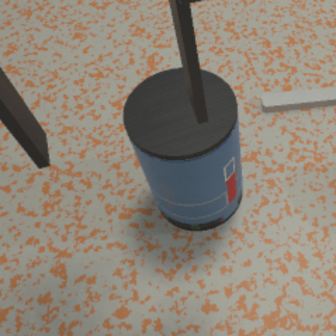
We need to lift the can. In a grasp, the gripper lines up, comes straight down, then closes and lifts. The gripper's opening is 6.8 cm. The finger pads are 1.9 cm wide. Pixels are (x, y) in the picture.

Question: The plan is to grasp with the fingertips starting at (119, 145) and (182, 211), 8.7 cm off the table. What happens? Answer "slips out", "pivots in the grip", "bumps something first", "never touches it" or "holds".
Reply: bumps something first
